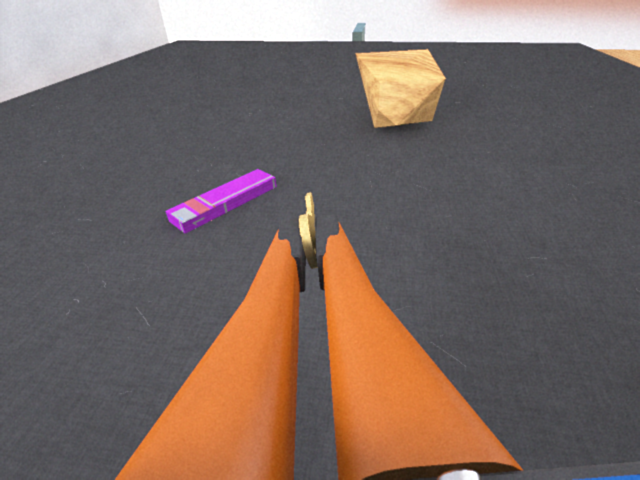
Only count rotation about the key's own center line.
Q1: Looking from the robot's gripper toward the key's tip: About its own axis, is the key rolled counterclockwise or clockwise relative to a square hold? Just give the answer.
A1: counterclockwise
